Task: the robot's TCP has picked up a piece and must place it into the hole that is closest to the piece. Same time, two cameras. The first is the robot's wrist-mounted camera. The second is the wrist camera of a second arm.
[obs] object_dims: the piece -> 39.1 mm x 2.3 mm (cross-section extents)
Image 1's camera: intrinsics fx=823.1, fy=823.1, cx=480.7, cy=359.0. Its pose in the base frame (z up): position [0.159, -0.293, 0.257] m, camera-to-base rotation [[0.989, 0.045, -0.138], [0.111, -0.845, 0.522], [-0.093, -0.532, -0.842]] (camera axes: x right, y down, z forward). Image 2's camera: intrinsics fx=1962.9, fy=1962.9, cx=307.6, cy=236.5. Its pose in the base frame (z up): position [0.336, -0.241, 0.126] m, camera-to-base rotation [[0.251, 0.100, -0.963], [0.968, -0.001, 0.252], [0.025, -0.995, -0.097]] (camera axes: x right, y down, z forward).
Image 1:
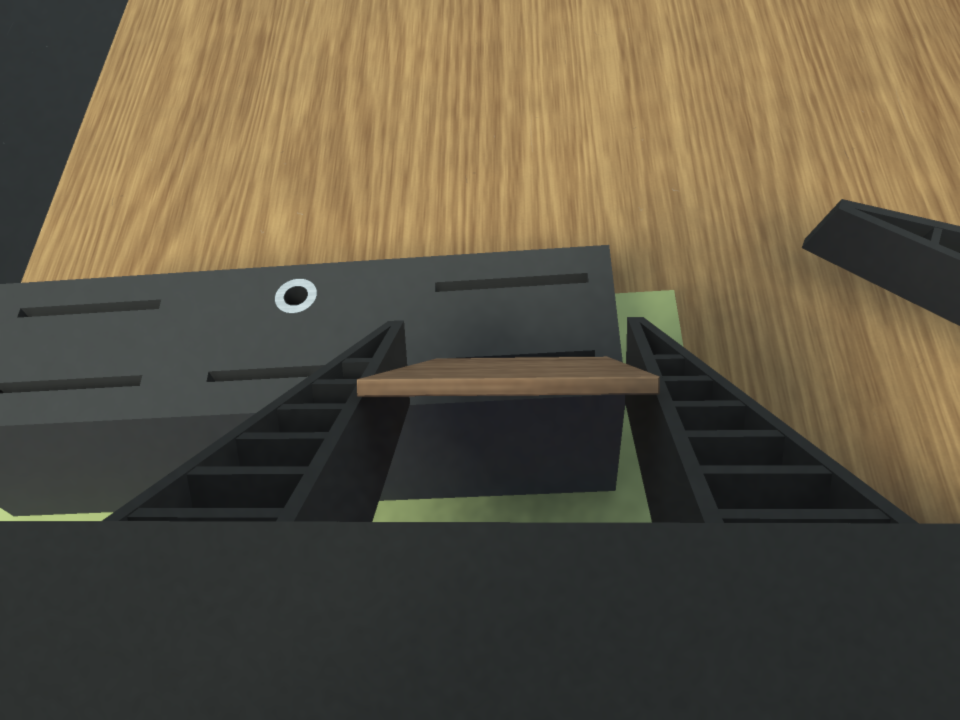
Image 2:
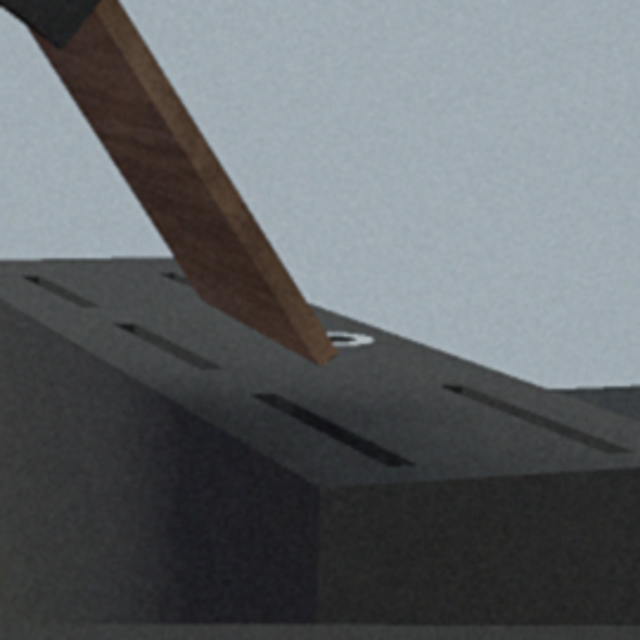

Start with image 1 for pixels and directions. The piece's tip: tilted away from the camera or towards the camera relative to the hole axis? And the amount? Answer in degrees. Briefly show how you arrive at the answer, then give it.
Tip at [520, 362]
50 mm back along its center line: [514, 373]
If it were straight, that would be at [506, 213]
The difference has a component of 130.1 px towards the camera
At about 4.64 px/mm, that's 130.1 / 4.64 = 28.0 mm
Its top leans asin(28.0 / 50) = 34° that way, so its tip points away from the camera
Answer: away, 34°
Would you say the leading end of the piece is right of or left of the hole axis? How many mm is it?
right, 1.7 mm
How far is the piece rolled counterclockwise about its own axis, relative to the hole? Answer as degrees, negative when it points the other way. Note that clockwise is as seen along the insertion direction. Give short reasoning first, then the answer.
Across its tip, its midline runs from [435, 363] to [607, 361]
Matched to the hole, that would run from [435, 367] to [607, 357]
So it's rolled about 2° clockwise
Answer: -2
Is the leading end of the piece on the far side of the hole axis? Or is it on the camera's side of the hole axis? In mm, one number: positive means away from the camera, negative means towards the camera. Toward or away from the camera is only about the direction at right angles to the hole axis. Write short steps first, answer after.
Image 1: tip at [520, 362], hole at [513, 360]
Image 2: tip at [265, 325], hole at [326, 426]
Let g be the gap along the axis, d the offset away from image 1's camera, and s the offset to the right in image 1
s ≈ 1.7 mm
In image 1 it looks -0.8 mm out along the axis: 0.53 g + 0.84 d - 0.01 s = -0.8
In image 2 it looks 10.1 mm out along the axis: 0.98 g + 0.08 d - 0.17 s = 10.1
Solving: g = 11.3 mm, d = -8.0 mm
Answer: -8.0
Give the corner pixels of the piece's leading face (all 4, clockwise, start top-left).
[435, 358], [607, 356], [607, 366], [435, 368]
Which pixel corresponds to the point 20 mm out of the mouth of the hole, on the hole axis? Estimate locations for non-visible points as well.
[508, 312]
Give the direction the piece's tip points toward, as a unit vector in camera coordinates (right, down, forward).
[0.07, -0.03, 1.00]
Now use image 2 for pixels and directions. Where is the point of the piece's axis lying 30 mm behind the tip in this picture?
[109, 79]
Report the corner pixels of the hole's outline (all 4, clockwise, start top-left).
[248, 394], [274, 393], [418, 465], [388, 467]
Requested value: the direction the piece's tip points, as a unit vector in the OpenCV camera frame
[0.50, 0.82, 0.29]
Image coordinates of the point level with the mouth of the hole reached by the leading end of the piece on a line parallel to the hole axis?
[262, 434]
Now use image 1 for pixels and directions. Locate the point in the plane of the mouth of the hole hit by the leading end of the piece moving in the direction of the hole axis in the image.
[523, 387]
